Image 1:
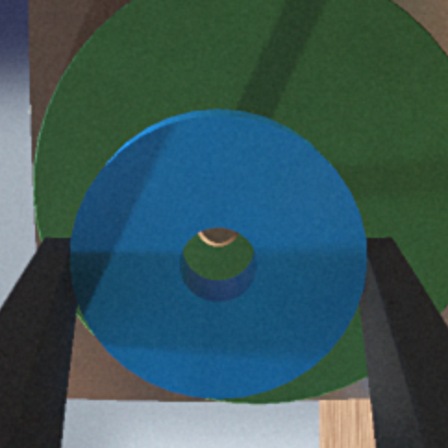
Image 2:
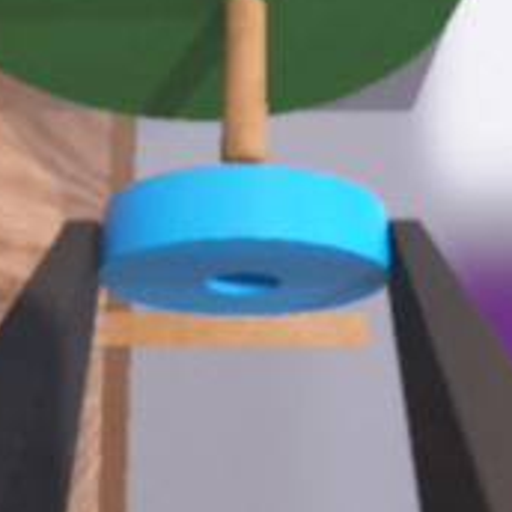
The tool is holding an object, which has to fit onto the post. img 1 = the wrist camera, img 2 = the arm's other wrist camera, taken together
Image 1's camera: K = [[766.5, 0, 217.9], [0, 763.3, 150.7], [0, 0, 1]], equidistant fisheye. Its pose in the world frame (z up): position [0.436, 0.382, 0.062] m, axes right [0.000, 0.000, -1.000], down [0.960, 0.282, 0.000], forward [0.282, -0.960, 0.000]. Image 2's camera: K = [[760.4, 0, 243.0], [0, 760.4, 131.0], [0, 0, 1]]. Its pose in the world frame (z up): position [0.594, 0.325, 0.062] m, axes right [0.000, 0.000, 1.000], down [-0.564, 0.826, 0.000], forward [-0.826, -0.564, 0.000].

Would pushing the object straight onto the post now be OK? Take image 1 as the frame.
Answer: Yes. It's lined up and straight, so slide it straight on.
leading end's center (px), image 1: [218, 246]
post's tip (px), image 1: [218, 226]
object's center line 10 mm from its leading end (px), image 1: [218, 264]
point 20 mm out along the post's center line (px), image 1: [218, 258]
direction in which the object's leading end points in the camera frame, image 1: [0.00, -0.15, 0.99]
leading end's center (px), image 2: [243, 219]
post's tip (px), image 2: [243, 164]
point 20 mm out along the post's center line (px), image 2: [243, 281]
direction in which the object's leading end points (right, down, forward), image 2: [0.00, -0.90, 0.44]
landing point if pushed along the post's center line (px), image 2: [243, 162]
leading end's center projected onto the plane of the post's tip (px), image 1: [218, 231]
